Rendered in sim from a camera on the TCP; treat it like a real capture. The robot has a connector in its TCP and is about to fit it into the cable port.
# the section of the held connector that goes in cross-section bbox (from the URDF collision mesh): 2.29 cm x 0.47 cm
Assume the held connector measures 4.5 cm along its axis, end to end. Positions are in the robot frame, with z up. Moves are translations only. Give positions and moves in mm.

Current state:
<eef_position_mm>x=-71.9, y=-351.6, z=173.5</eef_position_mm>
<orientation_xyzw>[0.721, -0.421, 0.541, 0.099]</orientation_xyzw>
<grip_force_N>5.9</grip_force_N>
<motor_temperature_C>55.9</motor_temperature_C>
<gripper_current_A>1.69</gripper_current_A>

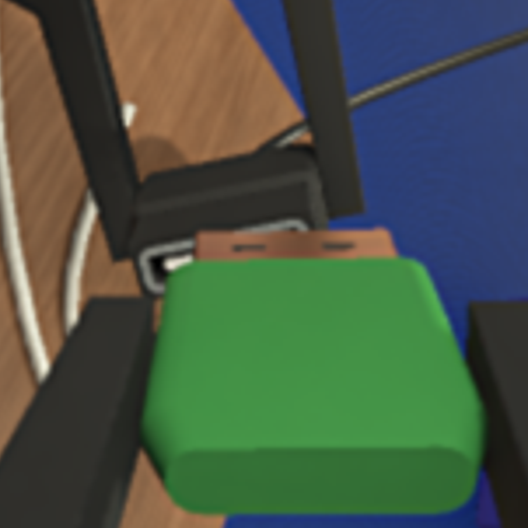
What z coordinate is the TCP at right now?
173.5
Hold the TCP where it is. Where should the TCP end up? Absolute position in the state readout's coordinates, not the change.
x=-71.9, y=-351.6, z=173.5
